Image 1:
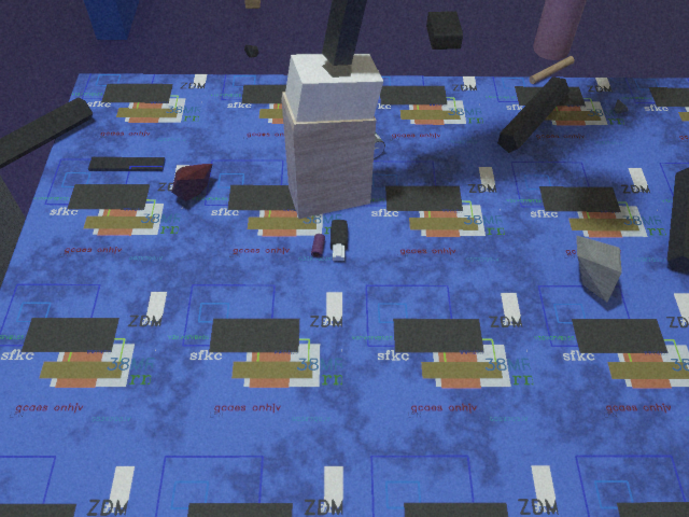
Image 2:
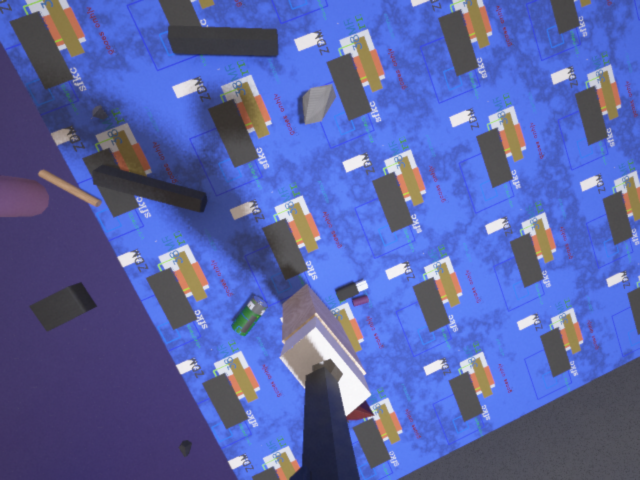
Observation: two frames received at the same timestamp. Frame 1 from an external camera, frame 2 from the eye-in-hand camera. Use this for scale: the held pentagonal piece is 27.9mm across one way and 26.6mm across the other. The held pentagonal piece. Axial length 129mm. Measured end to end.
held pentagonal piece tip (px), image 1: x=337, y=57
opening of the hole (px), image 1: x=337, y=68
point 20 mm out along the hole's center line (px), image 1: x=342, y=49
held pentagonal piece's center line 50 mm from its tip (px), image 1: x=349, y=6
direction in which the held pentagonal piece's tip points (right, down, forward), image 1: [-0.19, 0.60, 0.78]
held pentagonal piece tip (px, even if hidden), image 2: x=320, y=383
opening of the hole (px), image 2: x=326, y=375
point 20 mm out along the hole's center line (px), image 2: x=327, y=386
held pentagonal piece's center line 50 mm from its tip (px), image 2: x=323, y=418
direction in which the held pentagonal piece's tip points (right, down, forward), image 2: [-0.02, 0.05, 1.00]
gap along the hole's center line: 7.2 mm
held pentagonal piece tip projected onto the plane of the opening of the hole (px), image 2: x=320, y=379
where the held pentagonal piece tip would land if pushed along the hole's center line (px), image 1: x=336, y=64
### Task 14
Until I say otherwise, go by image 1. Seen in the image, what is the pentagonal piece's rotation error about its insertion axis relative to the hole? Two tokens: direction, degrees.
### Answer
anticlockwise 3
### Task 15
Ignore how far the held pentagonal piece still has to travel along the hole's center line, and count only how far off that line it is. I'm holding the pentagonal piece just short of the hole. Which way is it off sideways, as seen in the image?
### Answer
Left.
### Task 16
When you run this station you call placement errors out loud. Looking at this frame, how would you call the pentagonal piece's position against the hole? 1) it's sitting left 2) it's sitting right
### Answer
1
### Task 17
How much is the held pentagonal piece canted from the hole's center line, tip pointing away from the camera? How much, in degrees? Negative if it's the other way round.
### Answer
1
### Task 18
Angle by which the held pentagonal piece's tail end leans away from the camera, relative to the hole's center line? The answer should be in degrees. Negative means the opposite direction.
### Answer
-1
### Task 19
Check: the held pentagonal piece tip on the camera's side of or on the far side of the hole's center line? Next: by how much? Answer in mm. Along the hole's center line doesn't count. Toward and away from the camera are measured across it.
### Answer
far side, 5.9 mm
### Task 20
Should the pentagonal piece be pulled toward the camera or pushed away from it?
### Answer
pulled
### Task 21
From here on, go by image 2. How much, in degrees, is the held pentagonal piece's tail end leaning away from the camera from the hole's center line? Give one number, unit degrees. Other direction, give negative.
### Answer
-1
